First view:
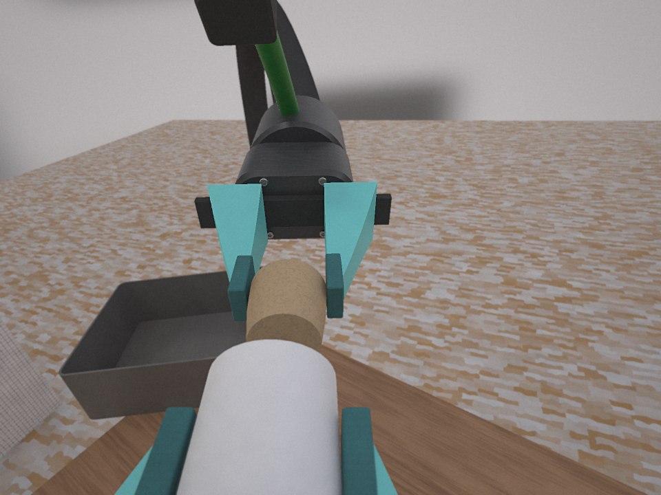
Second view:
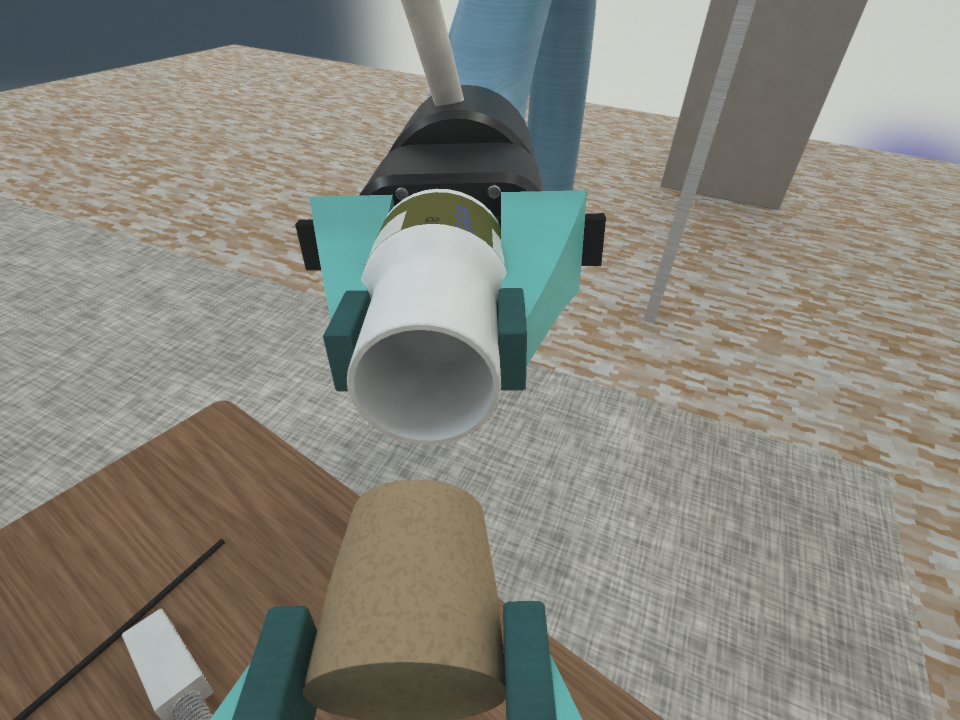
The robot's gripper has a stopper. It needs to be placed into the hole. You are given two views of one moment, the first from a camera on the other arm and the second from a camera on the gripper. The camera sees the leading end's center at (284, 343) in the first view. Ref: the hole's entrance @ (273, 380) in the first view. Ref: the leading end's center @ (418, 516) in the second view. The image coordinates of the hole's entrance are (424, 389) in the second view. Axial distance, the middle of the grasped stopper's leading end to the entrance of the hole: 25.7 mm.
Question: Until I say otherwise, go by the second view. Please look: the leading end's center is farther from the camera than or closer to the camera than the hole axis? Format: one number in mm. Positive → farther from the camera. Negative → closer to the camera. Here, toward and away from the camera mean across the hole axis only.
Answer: +14.8

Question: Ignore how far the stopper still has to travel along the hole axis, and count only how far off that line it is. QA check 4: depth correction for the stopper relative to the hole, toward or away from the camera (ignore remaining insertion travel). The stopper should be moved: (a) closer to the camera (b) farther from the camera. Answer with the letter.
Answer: a

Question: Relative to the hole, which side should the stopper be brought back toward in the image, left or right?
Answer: Left

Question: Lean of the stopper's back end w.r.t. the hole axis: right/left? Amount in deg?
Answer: 2 degrees right

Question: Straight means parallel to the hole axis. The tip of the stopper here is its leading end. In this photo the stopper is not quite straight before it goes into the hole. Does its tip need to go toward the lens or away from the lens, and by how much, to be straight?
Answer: Away from the lens, 9°
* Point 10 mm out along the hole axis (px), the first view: (276, 352)
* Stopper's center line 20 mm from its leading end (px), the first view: (287, 311)
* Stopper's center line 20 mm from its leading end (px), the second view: (412, 610)
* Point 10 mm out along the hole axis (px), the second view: (420, 416)
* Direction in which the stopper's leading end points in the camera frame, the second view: [-0.02, -0.69, 0.72]
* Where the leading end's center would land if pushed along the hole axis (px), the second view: (427, 435)
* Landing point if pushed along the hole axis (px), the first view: (279, 408)

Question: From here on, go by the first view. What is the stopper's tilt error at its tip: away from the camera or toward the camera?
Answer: The tip is off by 9° toward the camera.

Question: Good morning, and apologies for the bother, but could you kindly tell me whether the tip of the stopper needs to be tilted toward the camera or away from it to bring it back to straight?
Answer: Away
